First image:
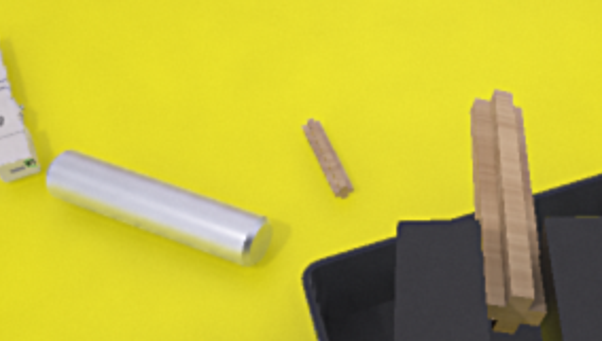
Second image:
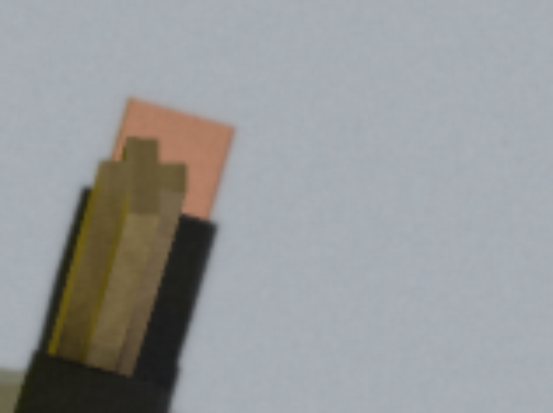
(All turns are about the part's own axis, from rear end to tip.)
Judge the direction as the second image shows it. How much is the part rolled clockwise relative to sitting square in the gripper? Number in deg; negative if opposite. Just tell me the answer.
-15

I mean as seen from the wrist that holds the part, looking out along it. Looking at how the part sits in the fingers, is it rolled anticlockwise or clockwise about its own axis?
clockwise

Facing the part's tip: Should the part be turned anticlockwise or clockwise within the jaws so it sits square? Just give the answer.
clockwise

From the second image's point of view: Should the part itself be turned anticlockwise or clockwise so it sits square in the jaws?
clockwise
